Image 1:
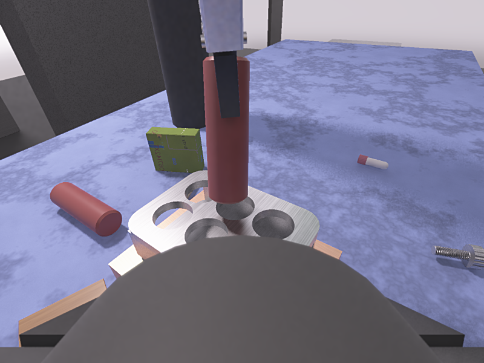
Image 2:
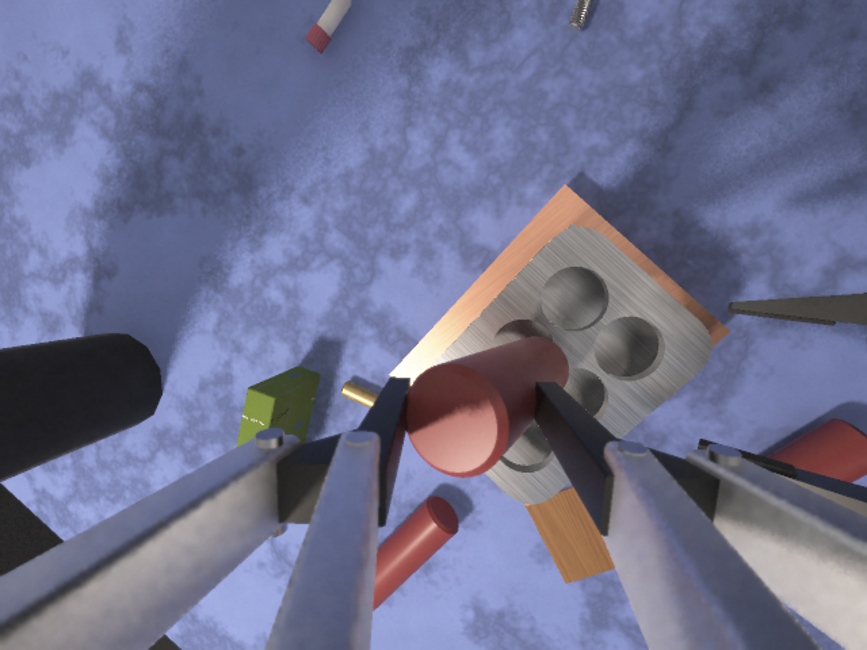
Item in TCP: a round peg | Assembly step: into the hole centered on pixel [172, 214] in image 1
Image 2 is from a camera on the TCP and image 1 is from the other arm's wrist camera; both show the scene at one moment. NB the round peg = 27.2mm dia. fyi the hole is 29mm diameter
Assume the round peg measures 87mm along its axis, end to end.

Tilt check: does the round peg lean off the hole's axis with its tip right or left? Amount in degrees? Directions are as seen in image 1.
Left, 6 deg
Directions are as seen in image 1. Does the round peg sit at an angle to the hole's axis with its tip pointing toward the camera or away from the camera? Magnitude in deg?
Toward, 16 deg
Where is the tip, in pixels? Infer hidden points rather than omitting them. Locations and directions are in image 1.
[228, 197]
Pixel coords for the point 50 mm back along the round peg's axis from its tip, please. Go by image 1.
[227, 123]
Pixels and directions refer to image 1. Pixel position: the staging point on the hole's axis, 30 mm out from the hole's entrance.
[164, 181]
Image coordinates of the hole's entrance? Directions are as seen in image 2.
[524, 444]
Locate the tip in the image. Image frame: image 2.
[536, 367]
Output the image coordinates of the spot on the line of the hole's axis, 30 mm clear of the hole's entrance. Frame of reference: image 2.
[527, 475]
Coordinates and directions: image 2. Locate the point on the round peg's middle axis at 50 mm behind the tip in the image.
[500, 390]
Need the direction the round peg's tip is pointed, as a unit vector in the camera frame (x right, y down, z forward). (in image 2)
[0.46, -0.05, 0.88]
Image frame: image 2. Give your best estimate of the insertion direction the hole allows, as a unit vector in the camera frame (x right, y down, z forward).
[0.19, -0.13, 0.97]
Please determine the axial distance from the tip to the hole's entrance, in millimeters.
14.0 mm
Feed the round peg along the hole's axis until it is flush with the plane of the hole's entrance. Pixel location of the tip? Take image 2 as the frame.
[534, 360]
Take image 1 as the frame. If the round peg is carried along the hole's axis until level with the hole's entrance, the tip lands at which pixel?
[229, 211]
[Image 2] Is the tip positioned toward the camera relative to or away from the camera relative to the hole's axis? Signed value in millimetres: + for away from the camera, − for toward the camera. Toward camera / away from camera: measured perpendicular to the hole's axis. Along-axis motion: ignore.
-39.8
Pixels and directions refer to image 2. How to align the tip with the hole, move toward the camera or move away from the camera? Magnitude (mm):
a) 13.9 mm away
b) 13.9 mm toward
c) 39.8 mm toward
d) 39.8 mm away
d
